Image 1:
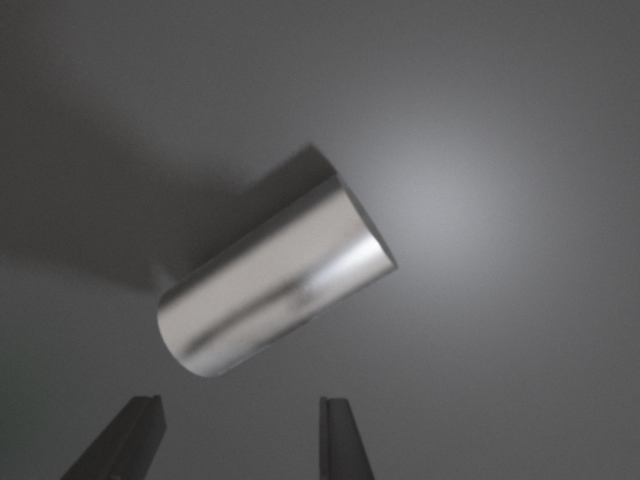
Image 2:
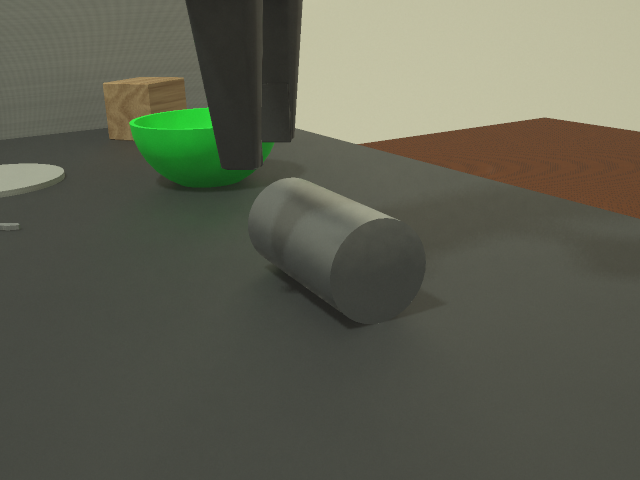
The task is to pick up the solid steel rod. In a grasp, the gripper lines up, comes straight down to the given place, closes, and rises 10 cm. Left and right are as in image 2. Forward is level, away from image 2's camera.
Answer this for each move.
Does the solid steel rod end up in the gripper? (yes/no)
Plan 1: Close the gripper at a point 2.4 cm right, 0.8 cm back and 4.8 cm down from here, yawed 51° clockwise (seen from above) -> yes
